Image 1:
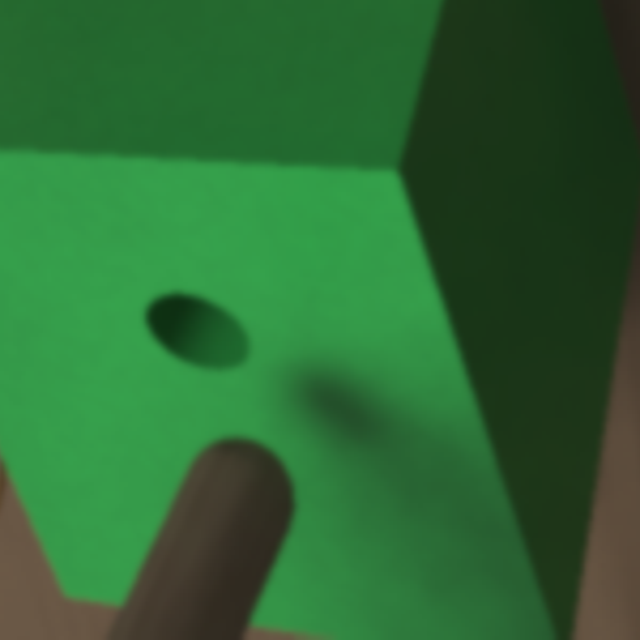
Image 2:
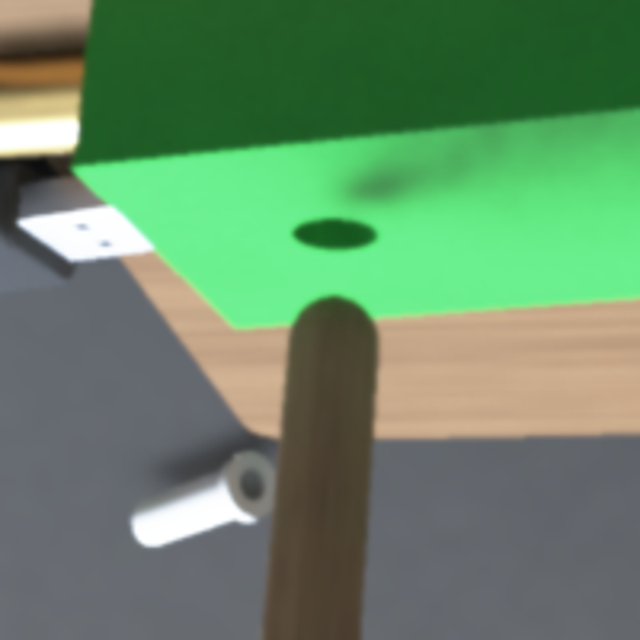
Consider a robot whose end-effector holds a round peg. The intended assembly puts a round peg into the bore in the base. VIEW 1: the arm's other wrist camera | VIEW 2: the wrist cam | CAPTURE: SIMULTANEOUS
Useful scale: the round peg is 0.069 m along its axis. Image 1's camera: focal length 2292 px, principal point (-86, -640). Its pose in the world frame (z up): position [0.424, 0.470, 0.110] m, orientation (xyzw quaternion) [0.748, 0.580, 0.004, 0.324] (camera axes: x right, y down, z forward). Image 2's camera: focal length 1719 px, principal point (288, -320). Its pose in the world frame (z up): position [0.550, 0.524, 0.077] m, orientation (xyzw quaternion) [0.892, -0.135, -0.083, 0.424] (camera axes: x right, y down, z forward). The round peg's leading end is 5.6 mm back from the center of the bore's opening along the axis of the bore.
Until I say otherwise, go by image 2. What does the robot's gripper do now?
Swing the round peg's rear end 4 deg right and 6 deg to the near side, pivoting on its tip. Move the round peg 4.7 mm to the far side. Then slide it straight in.
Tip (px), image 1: (258, 455)
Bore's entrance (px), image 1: (197, 331)
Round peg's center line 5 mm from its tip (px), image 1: (221, 537)
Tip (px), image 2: (337, 296)
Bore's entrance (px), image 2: (335, 234)
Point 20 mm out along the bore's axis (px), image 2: (329, 580)
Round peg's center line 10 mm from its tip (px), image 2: (323, 478)
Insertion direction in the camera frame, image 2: [0.03, -0.78, 0.63]
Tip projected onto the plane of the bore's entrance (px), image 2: (338, 206)
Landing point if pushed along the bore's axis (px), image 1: (285, 360)
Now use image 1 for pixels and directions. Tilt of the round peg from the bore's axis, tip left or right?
Right
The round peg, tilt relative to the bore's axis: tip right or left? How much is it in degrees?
7 deg right
